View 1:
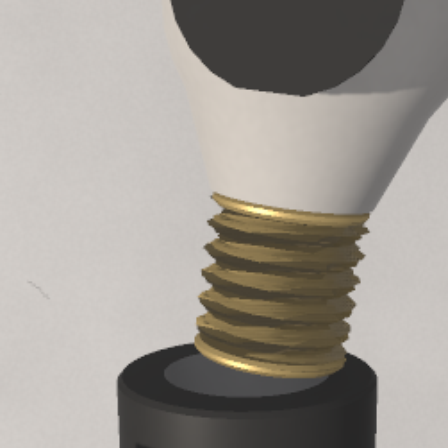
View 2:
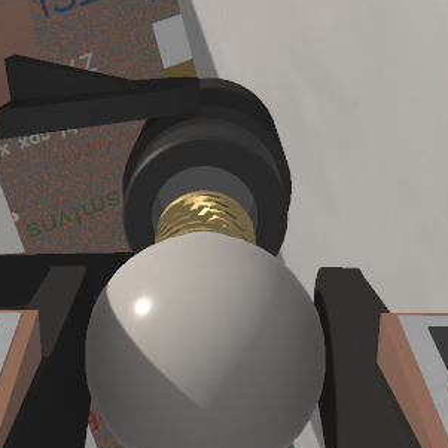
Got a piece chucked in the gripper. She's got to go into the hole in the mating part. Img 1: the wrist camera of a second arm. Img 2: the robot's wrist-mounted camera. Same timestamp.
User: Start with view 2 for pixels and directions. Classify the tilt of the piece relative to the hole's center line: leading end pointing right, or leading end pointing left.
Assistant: left
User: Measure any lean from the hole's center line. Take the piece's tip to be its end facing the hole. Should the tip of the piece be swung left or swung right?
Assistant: It should be swung right.
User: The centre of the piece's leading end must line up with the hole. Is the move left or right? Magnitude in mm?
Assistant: 0.2 mm left
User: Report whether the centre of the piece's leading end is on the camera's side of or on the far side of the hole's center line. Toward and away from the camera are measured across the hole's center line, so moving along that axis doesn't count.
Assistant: far side
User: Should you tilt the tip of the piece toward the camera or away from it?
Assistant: away
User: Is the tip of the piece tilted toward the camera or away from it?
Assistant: toward
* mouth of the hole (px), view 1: (246, 371)
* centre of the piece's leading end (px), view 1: (268, 355)
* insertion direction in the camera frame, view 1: [0.03, 0.95, 0.30]
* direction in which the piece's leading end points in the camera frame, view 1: [-0.12, 0.94, 0.31]
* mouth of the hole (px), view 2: (204, 217)
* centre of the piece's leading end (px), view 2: (205, 234)
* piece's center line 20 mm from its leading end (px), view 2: (204, 321)
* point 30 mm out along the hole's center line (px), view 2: (197, 311)
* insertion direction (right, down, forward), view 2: [0.07, -0.21, 0.98]
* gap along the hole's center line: 1.3 mm
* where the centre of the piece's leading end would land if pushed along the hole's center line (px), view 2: (205, 231)
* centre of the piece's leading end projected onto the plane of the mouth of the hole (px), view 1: (268, 371)
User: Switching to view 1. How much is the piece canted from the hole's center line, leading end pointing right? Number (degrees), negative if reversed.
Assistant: -8.4
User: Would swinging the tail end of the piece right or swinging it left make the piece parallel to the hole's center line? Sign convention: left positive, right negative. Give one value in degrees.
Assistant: 8.4
